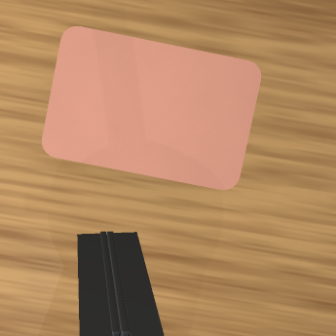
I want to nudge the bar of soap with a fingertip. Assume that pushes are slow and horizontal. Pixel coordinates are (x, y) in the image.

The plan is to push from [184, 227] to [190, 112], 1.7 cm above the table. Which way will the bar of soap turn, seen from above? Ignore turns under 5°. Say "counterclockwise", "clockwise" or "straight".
counterclockwise
